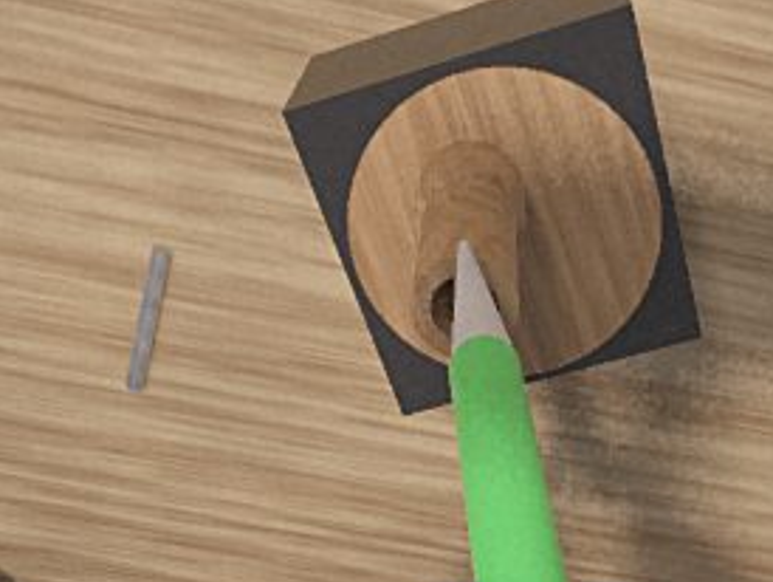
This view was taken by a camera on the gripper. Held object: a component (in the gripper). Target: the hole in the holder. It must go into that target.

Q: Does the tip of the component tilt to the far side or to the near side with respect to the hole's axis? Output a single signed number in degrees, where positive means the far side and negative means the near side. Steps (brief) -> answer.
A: Tip at (463,245)
50 mm back along its center line: (489,395)
If it were straight, that would be at (454,380)
The difference has a component of 14.3 px to the far side
At about 6.39 px/mm, that's 14.3 / 6.39 = 2.2 mm
Its tail end leans asin(2.2 / 50) = 3° that way, so its tip points to the near side
=> -3

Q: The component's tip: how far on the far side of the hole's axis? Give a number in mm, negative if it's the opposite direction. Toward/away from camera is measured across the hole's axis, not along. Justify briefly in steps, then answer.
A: Tip at (463,245), hole at (464,308)
Gap along the axis ≈ 0.3 mm
Pushed straight in, it lands at (463,244)
Its miss has a component of 63.6 px to the near side
Scale that way ≈ 5.37 px/mm
Offset = 63.6 / 5.37 = 11.8 mm
=> -11.8

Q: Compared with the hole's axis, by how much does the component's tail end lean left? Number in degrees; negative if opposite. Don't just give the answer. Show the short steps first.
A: Tip at (463,245)
50 mm back along its center line: (489,395)
If it were straight, that would be at (454,380)
The difference has a component of 35.9 px right
At about 7.15 px/mm, that's 35.9 / 7.15 = 5.0 mm
Its tail end leans asin(5.0 / 50) = 6° that way, so its tip points left
=> -6
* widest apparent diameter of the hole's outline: 69 px
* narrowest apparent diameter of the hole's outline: 64 px
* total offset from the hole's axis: 11.9 mm
